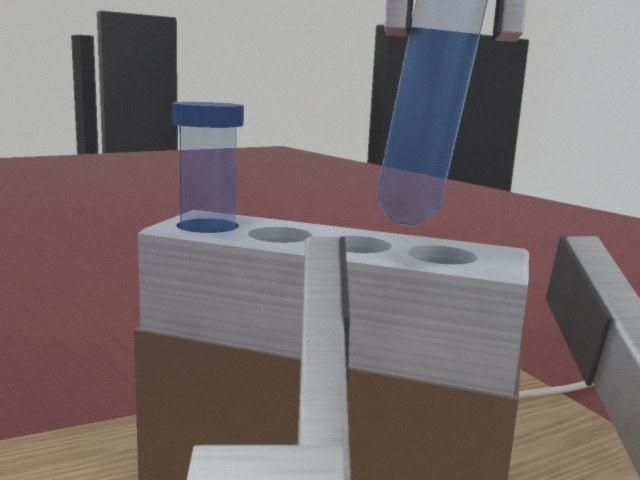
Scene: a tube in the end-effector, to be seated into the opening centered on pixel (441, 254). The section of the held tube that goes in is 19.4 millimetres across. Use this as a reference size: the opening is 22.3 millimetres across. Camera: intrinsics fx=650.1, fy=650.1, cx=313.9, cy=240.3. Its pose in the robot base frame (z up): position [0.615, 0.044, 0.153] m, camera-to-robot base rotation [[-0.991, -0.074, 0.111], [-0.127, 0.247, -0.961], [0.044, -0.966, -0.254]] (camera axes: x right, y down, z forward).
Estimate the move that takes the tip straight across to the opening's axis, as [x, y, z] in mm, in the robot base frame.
[-13.1, -8.9, 0.0]
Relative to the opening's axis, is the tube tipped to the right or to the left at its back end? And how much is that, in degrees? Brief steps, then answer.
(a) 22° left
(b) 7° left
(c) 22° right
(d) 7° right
Tip at (403, 223)
50 mm back along its center line: (439, 55)
If it were straight, that would be at (416, 53)
The difference has a component of 22.8 px to the right
At about 3.55 px/mm, that's 22.8 / 3.55 = 6.4 mm
Its back end leans asin(6.4 / 50) = 7° that way, so its tip points to the left
So: d
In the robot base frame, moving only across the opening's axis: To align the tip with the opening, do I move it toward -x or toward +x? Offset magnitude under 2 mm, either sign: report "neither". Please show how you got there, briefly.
Move to the right ≈ 12.6 mm, along [-1.00, 0.05, 0.00]
Move further from the camera ≈ 9.6 mm, along [-0.05, -1.00, 0.00]
x: 12.6 × -1.0 + 9.6 × -0.05 = -13.1 mm
So: -x
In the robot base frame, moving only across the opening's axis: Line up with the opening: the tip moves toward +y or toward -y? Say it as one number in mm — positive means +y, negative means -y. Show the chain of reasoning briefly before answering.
Move to the right ≈ 12.6 mm, along [-1.00, 0.05, 0.00]
Move further from the camera ≈ 9.6 mm, along [-0.05, -1.00, 0.00]
y: 12.6 × 0.05 + 9.6 × -1.0 = -9.0 mm
So: -9.0
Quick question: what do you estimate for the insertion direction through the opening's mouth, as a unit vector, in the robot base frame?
[0.00, 0.00, -1.00]
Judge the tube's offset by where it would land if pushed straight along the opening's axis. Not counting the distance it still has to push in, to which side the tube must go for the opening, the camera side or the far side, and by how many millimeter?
To the far side, 9.6 mm.
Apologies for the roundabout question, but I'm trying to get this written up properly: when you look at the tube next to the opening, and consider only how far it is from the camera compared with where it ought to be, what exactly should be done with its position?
Move it farther from the camera
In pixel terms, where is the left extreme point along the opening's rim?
(406, 251)
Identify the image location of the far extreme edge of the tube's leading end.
(403, 222)
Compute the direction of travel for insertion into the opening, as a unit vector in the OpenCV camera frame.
[-0.04, 0.97, 0.25]
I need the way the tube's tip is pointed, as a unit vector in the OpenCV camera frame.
[-0.17, 0.95, 0.26]
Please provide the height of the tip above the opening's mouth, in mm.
11.2
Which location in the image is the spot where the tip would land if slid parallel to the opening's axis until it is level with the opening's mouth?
(400, 258)
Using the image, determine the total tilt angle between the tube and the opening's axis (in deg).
7
